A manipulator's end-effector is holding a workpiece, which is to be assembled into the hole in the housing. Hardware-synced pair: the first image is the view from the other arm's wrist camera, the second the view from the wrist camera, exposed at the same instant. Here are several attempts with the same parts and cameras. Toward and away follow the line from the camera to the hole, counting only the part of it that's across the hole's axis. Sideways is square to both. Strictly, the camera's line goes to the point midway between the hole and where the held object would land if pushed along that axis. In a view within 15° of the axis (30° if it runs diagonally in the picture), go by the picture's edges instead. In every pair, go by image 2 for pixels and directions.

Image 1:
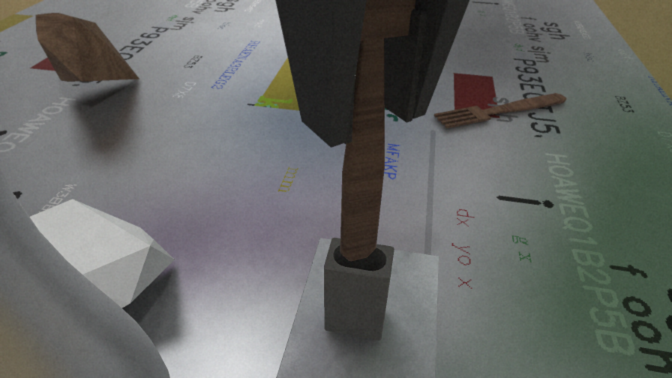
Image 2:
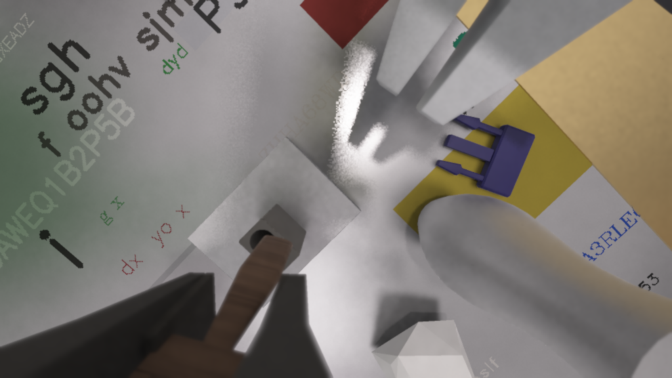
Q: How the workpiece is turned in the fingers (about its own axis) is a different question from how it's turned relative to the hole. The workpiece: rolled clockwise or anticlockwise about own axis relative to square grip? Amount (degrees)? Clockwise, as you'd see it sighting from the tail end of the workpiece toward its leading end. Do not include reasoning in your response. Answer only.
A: 15 degrees clockwise
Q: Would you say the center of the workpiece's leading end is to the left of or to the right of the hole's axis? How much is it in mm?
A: 1.9 mm right
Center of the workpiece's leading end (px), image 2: (279, 240)

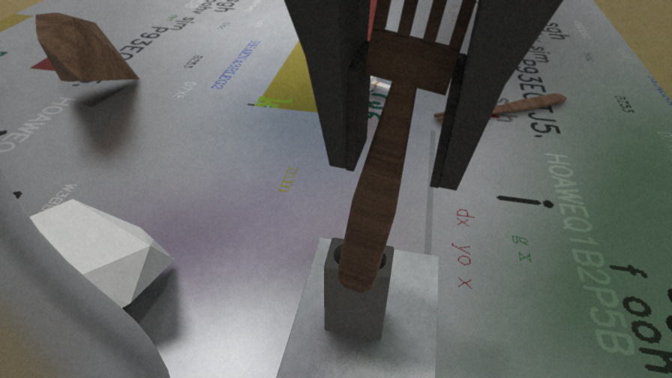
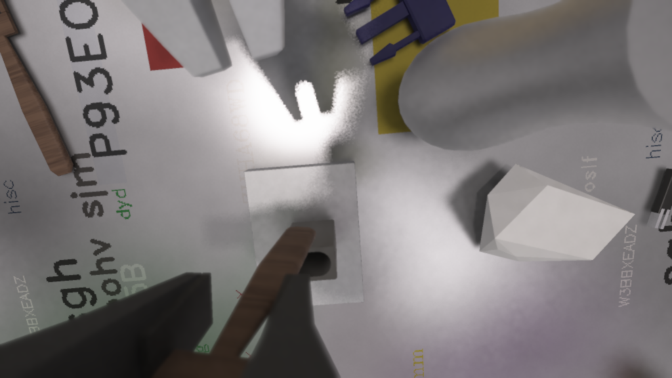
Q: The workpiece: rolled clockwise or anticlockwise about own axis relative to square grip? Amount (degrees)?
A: 2 degrees clockwise
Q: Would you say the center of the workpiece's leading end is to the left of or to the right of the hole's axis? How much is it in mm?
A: 5.6 mm left
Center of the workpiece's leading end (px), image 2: (302, 229)

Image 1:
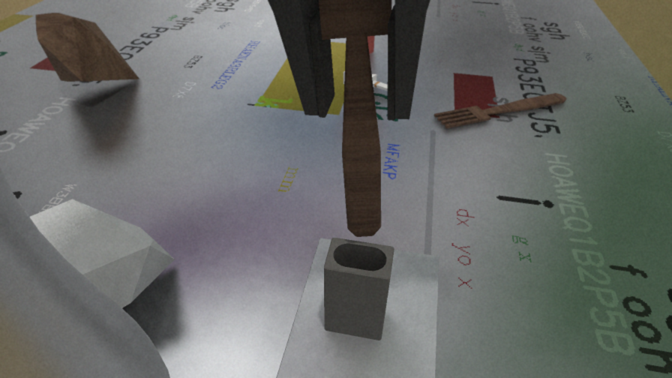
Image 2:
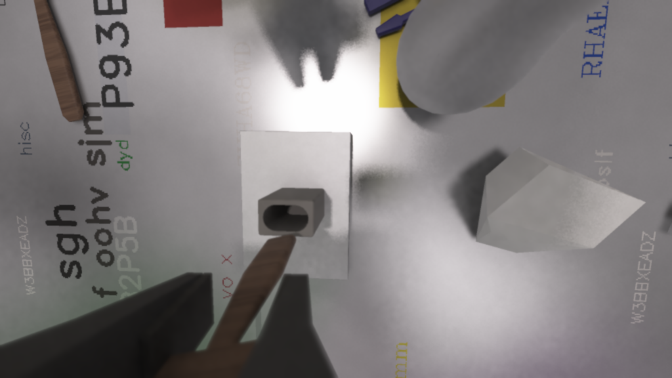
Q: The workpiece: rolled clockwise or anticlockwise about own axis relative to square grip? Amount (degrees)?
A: 12 degrees anticlockwise
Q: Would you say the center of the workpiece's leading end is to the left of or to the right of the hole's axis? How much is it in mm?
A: 0.4 mm left
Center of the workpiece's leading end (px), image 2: (282, 238)

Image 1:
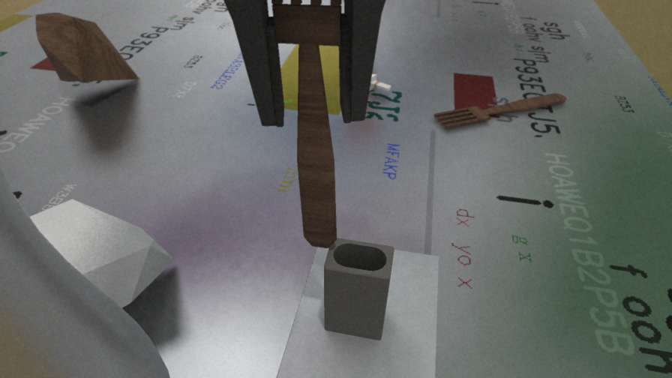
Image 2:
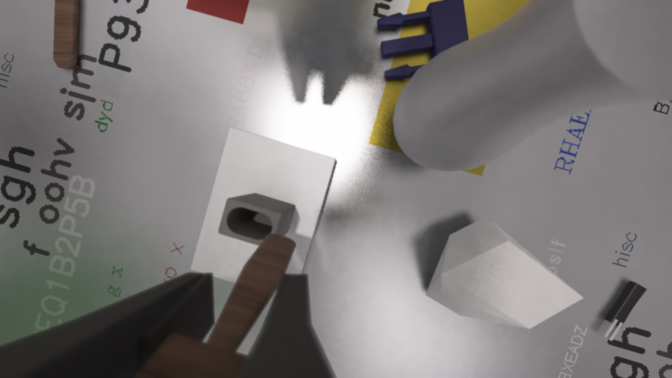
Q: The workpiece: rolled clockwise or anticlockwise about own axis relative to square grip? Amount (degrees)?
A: 18 degrees clockwise
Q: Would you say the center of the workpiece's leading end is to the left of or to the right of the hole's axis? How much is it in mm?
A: 14.0 mm right
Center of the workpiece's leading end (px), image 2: (282, 238)
